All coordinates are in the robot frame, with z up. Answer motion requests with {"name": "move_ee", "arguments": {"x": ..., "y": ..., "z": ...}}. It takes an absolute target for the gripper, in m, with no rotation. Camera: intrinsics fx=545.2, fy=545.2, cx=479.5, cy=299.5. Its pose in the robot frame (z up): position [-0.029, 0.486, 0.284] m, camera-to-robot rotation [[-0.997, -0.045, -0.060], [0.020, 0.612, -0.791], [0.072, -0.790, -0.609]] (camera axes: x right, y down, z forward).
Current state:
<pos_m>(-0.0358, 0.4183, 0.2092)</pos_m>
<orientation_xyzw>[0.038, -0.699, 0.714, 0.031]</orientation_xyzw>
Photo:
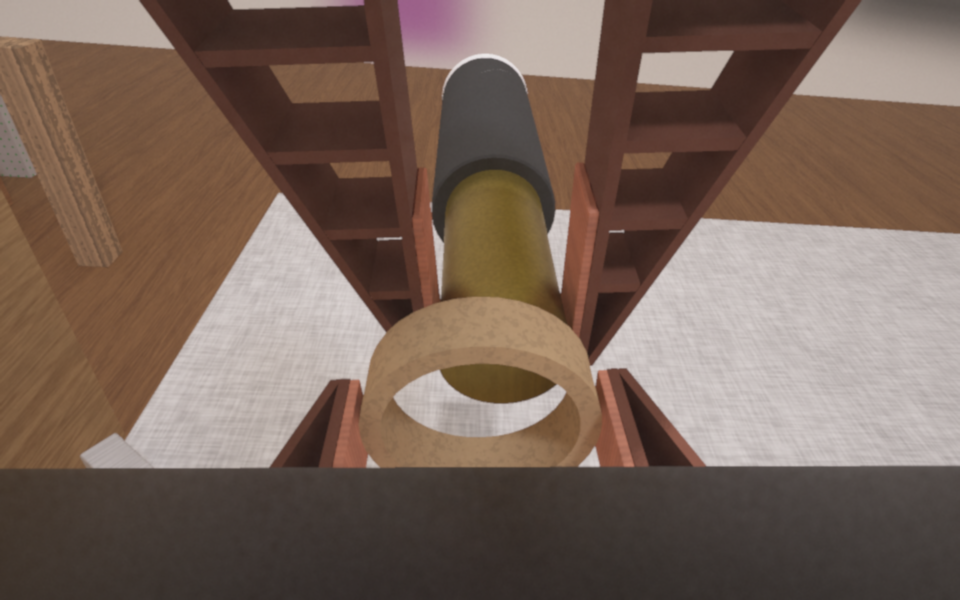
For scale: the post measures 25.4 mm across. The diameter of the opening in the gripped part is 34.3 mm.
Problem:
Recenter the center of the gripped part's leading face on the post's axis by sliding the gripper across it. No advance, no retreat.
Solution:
{"name": "move_ee", "arguments": {"x": -0.0403, "y": 0.4184, "z": 0.2133}}
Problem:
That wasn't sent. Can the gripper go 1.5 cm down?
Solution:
{"name": "move_ee", "arguments": {"x": -0.0358, "y": 0.4183, "z": 0.1942}}
